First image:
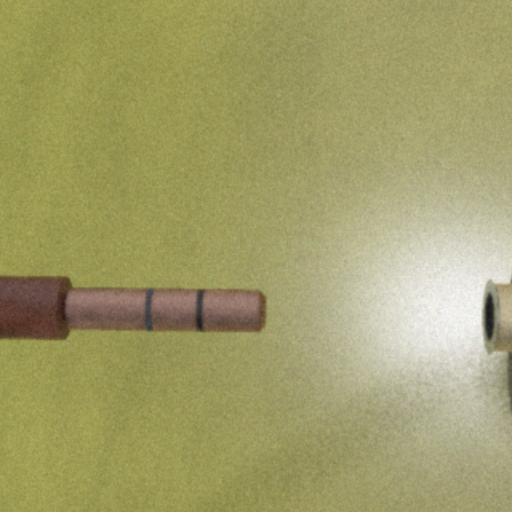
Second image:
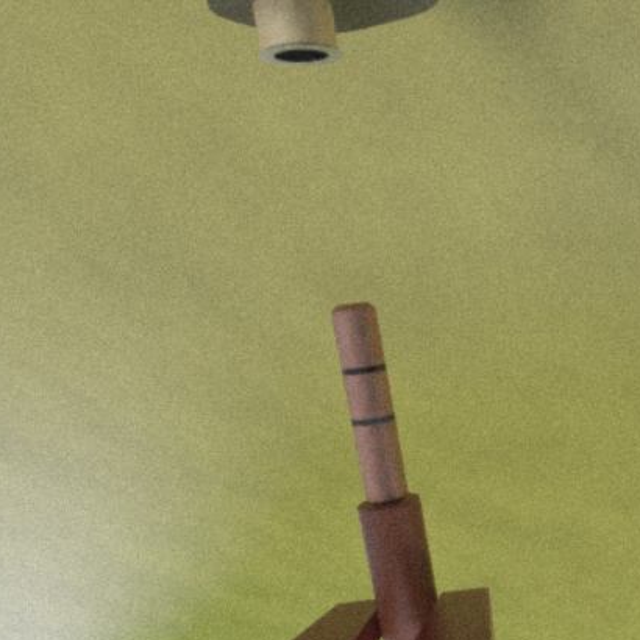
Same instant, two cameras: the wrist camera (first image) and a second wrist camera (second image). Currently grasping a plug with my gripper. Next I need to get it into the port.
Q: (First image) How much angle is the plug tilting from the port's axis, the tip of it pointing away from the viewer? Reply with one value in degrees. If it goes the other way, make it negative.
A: 1

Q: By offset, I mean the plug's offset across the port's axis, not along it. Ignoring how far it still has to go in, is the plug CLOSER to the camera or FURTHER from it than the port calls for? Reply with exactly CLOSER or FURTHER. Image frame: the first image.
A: FURTHER

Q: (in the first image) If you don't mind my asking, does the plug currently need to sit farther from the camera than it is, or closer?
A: closer

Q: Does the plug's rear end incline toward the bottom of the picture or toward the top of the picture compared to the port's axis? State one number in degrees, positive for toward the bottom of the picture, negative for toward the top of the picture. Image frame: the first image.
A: 1
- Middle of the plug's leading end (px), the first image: (265, 311)
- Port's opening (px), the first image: (489, 316)
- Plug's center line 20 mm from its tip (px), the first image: (131, 309)
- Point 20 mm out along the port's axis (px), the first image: (351, 311)
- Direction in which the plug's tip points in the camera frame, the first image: [1.00, 0.01, -0.03]
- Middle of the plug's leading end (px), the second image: (351, 303)
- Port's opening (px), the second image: (301, 55)
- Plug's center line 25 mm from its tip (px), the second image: (382, 470)
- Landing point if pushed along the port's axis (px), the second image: (308, 56)
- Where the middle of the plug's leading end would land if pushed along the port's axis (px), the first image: (488, 319)

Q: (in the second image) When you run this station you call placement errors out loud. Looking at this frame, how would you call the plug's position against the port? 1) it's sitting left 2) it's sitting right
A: 2

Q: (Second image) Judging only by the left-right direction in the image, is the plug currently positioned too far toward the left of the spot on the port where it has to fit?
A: No
